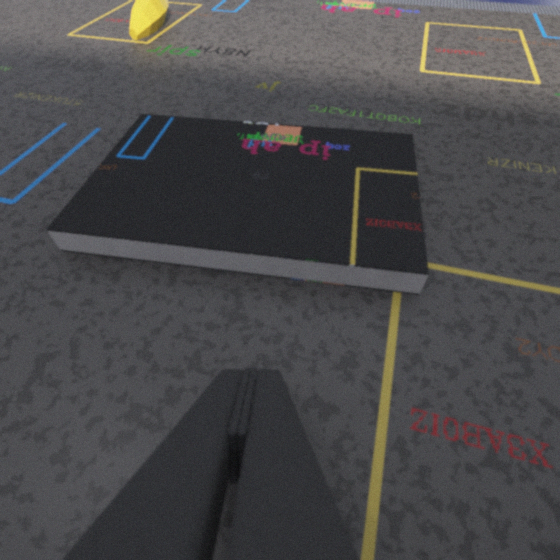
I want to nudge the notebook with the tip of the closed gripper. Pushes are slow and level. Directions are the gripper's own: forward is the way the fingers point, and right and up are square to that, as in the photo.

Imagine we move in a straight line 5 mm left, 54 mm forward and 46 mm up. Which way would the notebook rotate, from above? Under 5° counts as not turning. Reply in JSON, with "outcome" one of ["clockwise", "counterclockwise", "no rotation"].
{"outcome": "no rotation"}
